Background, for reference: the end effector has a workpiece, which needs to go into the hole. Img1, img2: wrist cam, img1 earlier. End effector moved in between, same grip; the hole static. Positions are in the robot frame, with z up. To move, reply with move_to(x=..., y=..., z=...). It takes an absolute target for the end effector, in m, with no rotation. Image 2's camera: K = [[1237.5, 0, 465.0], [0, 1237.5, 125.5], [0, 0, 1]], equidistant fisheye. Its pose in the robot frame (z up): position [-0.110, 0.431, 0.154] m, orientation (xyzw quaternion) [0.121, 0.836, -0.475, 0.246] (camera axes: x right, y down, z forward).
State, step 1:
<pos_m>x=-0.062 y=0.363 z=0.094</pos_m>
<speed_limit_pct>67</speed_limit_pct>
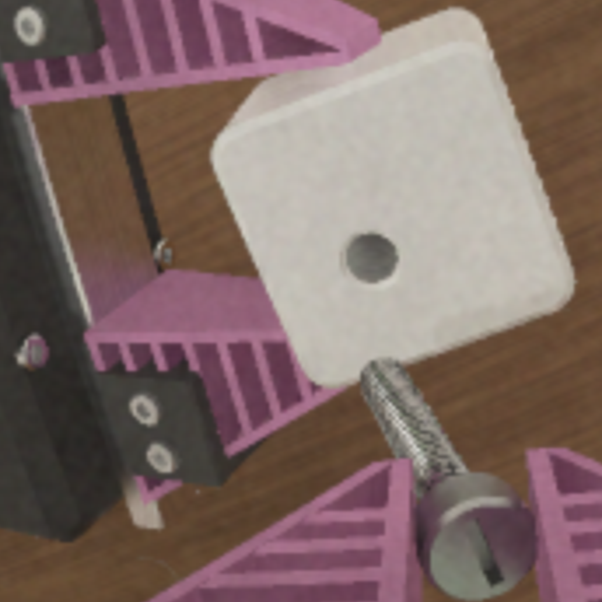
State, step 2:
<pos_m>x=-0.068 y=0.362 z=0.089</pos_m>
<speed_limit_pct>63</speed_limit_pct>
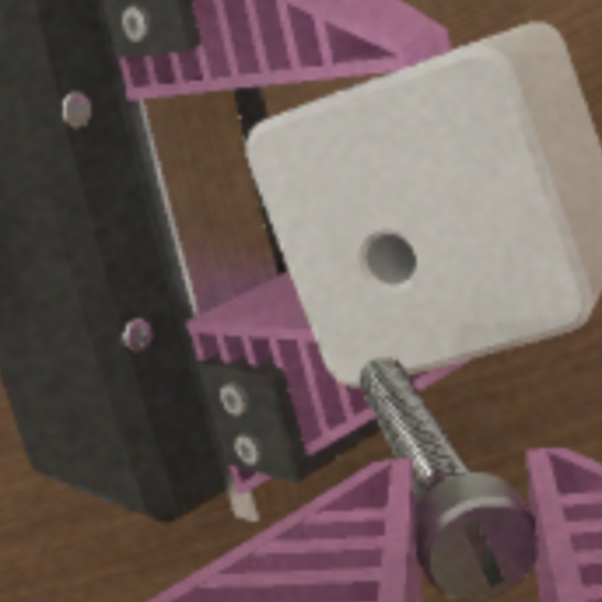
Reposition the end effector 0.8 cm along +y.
move_to(x=-0.068, y=0.370, z=0.089)
